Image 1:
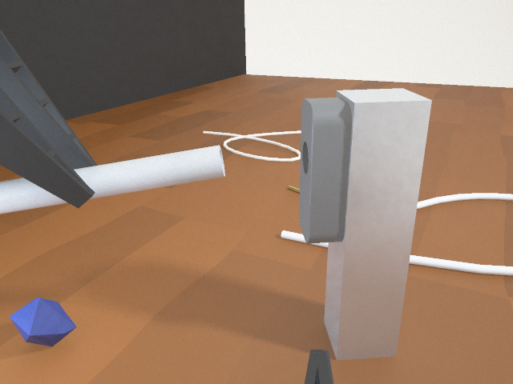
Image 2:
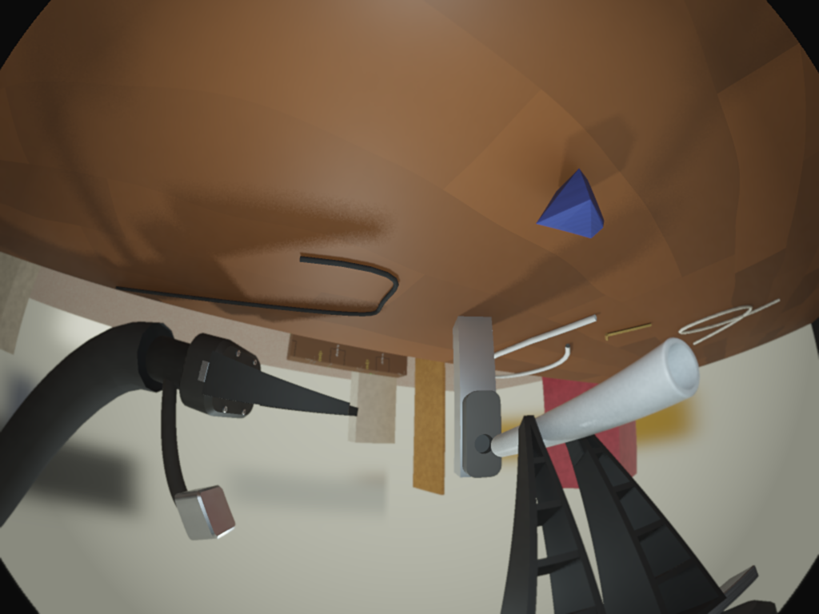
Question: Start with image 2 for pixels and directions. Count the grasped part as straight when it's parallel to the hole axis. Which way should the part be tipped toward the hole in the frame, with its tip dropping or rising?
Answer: rising
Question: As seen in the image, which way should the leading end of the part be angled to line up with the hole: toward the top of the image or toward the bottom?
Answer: top
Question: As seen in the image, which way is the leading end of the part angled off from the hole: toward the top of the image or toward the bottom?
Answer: bottom
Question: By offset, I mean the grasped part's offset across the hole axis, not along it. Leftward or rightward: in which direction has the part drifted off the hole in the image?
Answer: Rightward
